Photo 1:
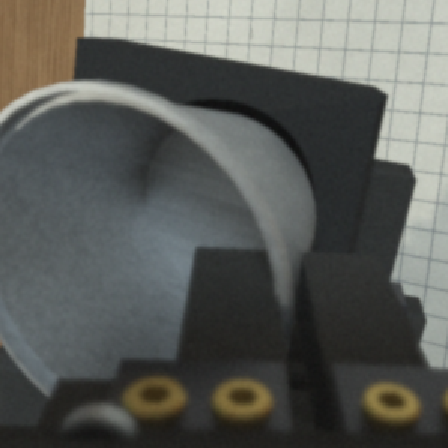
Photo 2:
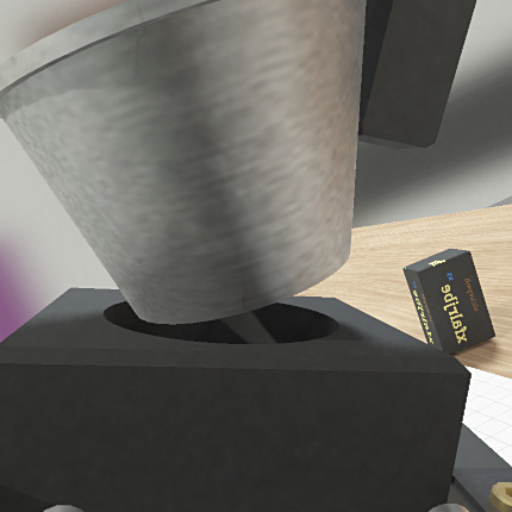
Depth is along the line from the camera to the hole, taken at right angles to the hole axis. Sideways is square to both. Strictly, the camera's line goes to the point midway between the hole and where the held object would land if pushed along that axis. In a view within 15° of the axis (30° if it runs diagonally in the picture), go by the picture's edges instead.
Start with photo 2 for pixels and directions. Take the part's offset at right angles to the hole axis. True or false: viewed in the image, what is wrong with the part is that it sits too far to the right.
True
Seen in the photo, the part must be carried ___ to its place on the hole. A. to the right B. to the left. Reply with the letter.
B
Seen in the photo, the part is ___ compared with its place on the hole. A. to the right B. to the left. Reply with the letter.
A
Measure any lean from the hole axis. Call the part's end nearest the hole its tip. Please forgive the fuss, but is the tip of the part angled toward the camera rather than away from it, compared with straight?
No
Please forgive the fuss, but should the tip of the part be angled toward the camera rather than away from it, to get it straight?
Yes
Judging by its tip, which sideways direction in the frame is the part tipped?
Right
